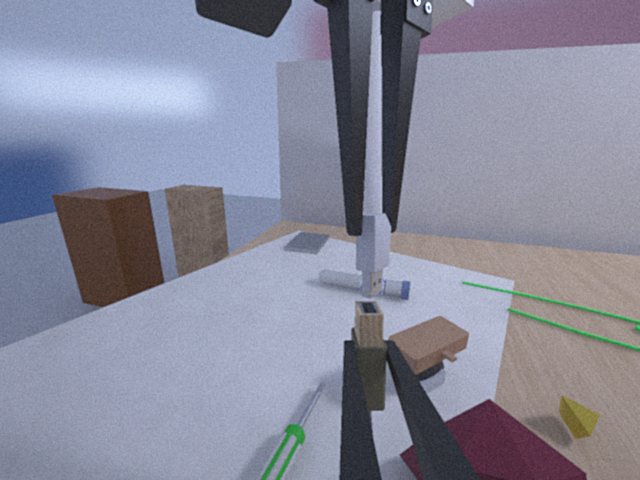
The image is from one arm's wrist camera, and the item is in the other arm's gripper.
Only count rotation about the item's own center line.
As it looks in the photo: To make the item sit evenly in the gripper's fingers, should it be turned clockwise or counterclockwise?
clockwise
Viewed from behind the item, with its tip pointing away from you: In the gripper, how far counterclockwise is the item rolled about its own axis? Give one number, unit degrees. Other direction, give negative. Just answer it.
17
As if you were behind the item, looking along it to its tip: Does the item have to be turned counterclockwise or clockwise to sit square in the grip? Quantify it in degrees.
clockwise, 17°
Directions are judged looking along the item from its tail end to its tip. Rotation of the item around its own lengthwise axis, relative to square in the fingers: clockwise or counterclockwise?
counterclockwise
